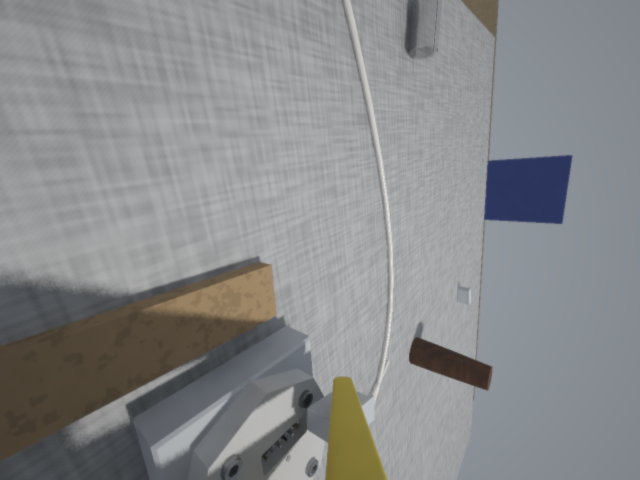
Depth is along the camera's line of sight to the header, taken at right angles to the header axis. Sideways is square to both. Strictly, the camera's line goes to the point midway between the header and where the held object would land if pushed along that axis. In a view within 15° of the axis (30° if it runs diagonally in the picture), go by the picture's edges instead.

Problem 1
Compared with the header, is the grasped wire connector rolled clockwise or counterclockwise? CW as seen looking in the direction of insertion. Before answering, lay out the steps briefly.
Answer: Across its leading end, its midline runs from (326, 394) to (326, 416)
Matched to the header, that would run from (324, 396) to (327, 415)
So it's rolled about 12° clockwise
=> Clockwise

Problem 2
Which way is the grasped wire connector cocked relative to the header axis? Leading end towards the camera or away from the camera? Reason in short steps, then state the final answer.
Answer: If it were straight, the grasped wire connector would be seen about 61° from end-on
It's seen about 56° from end-on
Its back end leans 61 - 56 = 5° towards the camera, so its leading end points away from the camera
=> Away

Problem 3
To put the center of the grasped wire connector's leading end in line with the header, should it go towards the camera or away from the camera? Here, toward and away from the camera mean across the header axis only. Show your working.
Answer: Leading end at (326, 405), header at (286, 442)
Gap along the axis ≈ 5.7 mm
Pushed straight in, it lands at (315, 398)
Its miss has a component of 4.6 px away from the camera
Scale that way ≈ 1.44 px/mm
Offset = 4.6 / 1.44 = 3.2 mm
=> Towards

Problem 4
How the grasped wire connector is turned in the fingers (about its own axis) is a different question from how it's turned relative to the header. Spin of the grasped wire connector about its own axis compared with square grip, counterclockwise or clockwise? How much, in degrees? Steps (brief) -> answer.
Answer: Across its leading end, its midline runs from (326, 394) to (326, 416)
Square in the fingers, that would run from (324, 396) to (327, 415)
So it's rolled about 12° clockwise
=> Clockwise, 12 degrees

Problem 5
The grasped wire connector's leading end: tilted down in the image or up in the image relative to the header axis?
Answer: Down
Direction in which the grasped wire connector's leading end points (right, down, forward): [-0.75, 0.00, 0.67]
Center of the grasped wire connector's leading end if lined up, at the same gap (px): (297, 452)
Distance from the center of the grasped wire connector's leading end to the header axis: 17.5 mm
